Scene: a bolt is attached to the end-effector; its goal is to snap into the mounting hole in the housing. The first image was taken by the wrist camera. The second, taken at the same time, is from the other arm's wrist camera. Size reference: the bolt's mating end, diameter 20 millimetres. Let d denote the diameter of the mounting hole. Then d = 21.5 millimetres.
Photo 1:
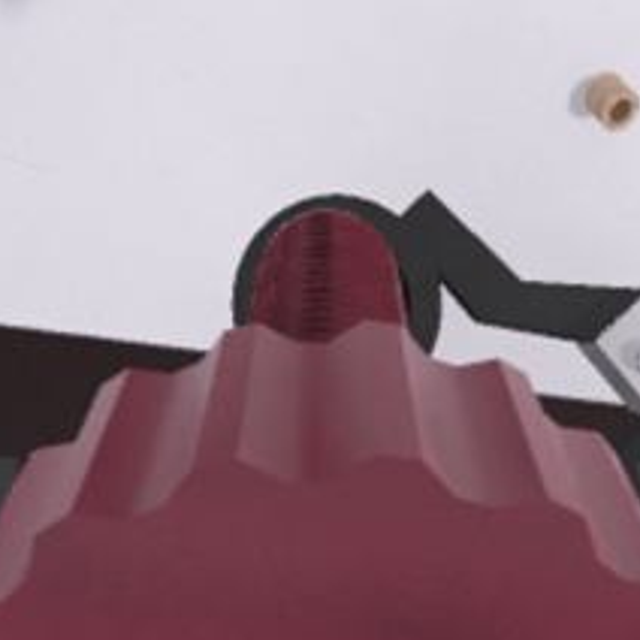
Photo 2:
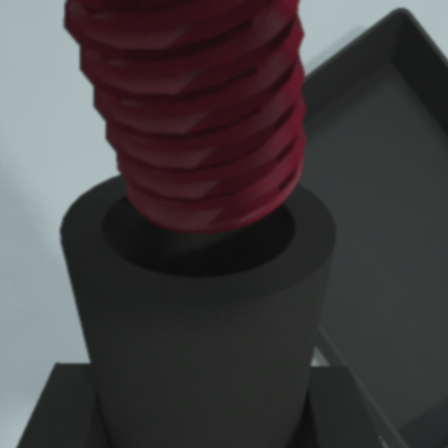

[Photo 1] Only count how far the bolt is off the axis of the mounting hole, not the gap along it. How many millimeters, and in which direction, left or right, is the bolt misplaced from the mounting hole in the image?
1 mm, left

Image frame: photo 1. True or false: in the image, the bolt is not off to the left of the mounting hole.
False

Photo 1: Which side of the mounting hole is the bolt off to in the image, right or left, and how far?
Left, 1 mm

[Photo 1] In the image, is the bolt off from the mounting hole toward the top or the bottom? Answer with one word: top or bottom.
top

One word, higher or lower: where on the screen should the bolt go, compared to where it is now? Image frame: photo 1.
lower

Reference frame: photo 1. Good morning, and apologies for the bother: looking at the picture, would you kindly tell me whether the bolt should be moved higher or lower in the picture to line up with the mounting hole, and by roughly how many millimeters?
Lower, by 4 mm

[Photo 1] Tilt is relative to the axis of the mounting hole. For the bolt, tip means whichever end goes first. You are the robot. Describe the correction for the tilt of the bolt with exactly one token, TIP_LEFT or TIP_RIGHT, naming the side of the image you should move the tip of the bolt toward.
TIP_RIGHT

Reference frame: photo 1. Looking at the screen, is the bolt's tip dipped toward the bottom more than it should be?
No

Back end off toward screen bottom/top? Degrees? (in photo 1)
Toward screen bottom, 17°
